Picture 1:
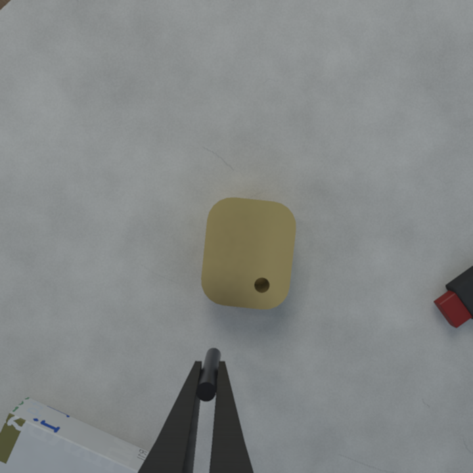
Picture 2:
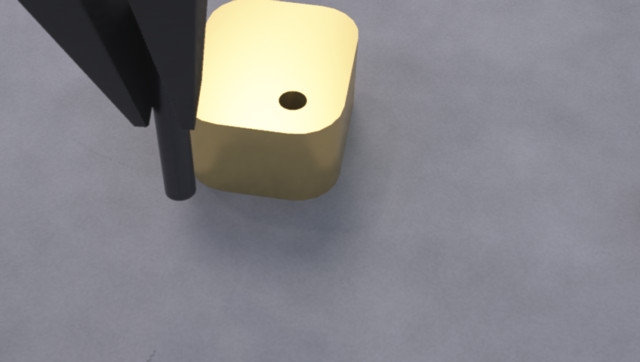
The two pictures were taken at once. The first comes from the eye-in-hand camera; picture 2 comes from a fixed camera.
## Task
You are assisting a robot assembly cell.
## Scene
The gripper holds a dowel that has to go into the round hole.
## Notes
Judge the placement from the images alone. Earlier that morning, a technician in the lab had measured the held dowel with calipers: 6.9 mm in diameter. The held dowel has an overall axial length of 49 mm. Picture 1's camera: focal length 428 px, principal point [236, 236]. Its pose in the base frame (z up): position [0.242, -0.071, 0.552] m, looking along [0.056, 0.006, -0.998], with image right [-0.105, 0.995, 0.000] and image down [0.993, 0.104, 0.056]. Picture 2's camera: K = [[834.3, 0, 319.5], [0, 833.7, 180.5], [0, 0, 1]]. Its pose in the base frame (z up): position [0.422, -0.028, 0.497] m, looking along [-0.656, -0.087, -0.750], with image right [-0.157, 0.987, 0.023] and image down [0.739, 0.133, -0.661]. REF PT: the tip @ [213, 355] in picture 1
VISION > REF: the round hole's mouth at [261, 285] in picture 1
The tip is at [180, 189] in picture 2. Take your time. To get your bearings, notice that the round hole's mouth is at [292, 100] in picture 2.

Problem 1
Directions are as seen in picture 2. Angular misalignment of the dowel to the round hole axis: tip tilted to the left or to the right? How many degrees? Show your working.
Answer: Tip at [180, 189]
20 mm back along its center line: [171, 120]
If it were straight, that would be at [170, 125]
The difference has a component of 1.3 px to the right
At about 5.0 px/mm, that's 1.3 / 5.0 = 0.3 mm
Its tail end leans asin(0.3 / 20) = 1° that way, so its tip points to the left
So: 1° left
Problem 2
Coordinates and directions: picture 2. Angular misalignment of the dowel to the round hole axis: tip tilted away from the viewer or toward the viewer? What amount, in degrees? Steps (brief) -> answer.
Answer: If it were straight, the dowel would be seen about 41° from end-on
It's seen about 45° from end-on
Its tail end leans 45 - 41 = 4° away from the viewer, so its tip points toward the viewer
So: 4° toward
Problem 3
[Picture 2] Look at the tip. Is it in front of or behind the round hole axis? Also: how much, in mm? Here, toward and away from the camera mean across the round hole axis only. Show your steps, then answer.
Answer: Tip at [180, 189], round hole at [292, 100]
Gap along the axis ≈ 1.7 mm
Pushed straight in, it lands at [181, 194]
Its miss has a component of 86.5 px toward the viewer
Scale that way ≈ 3.08 px/mm
Offset = 86.5 / 3.08 = 28.1 mm
So: 28.1 mm in front
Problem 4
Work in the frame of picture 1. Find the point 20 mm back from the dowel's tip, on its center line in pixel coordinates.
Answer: [211, 367]
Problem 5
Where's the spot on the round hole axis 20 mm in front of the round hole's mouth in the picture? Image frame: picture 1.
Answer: [264, 293]
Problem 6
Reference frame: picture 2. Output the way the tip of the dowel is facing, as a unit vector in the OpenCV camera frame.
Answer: [-0.03, 0.71, 0.70]
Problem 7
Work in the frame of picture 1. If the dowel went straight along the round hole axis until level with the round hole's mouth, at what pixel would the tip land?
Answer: [213, 353]
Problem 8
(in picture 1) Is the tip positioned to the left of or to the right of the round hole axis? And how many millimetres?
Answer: 22.3 mm left
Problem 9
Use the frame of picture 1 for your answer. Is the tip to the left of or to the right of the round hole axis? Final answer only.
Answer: left
